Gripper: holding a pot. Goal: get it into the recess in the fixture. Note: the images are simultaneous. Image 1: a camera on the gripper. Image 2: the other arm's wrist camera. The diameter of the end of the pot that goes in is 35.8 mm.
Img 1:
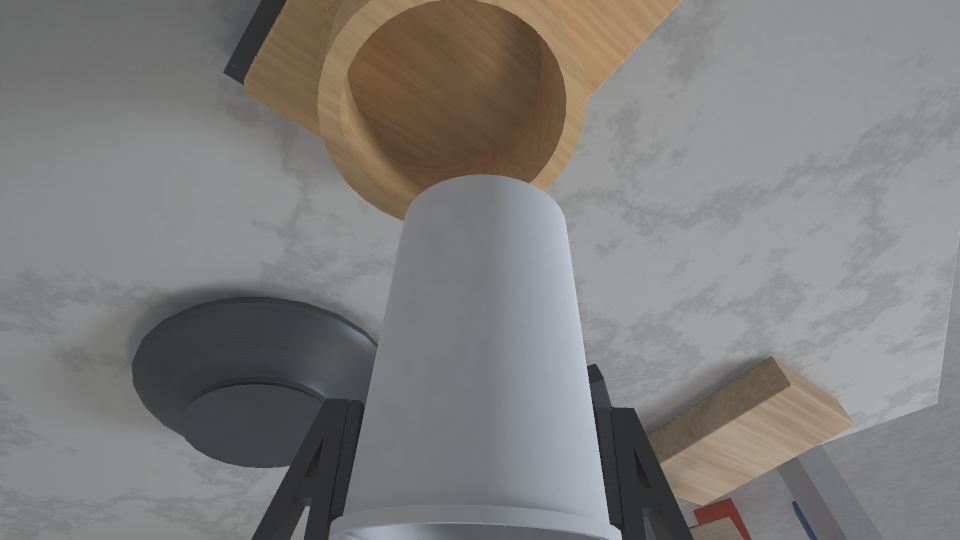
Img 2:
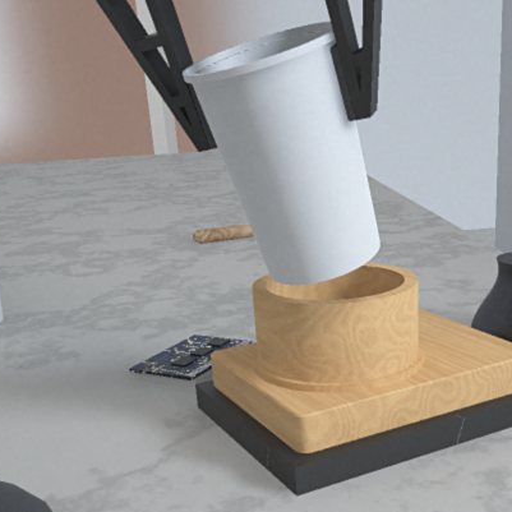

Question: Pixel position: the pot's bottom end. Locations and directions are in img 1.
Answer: (484, 232)
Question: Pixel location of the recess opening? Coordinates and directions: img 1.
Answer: (456, 121)
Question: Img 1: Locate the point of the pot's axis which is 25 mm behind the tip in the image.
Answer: (481, 332)
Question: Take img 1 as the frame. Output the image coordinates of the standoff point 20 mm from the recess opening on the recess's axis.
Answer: (466, 169)
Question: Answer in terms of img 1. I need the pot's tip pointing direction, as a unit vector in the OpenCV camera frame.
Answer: [0.03, -0.83, 0.56]
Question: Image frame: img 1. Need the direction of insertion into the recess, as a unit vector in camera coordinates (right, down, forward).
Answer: [-0.13, -0.66, 0.74]
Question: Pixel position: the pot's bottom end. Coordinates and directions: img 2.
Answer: (324, 257)
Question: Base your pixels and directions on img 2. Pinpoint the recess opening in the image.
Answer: (334, 281)
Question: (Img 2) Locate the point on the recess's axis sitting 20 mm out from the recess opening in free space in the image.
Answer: (332, 222)
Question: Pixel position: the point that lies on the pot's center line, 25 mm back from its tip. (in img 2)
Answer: (301, 181)
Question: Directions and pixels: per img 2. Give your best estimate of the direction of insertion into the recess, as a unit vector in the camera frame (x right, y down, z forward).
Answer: [0.05, 0.93, 0.37]
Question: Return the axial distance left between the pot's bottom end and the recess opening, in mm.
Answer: 13.0
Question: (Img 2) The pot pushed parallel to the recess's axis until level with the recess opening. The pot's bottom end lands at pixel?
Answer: (326, 297)
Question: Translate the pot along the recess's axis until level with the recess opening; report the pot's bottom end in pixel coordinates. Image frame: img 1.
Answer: (477, 199)
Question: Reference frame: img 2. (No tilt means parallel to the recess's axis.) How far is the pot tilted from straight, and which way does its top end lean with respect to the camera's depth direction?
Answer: 10 degrees, top end toward the camera
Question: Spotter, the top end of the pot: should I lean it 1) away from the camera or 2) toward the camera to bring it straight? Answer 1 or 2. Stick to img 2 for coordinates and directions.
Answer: 1
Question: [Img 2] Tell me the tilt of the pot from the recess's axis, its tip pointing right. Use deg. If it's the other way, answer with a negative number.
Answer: +13
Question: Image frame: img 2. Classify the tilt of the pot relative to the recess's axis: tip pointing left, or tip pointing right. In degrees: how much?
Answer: 13 degrees right
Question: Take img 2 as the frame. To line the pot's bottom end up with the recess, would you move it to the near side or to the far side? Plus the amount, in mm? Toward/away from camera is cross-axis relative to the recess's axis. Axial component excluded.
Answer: 20.7 mm to the far side
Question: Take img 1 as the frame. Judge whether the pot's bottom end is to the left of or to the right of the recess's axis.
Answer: right
